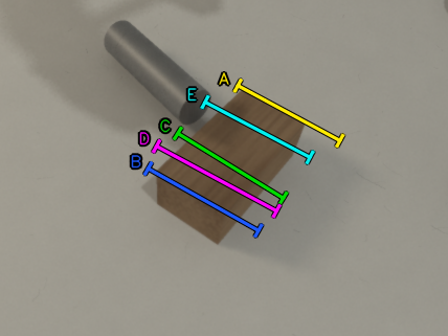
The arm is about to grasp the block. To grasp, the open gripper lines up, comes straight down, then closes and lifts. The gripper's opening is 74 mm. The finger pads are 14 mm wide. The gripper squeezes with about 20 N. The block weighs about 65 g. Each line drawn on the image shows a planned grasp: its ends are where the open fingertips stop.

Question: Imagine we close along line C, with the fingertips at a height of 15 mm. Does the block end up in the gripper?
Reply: Yes.
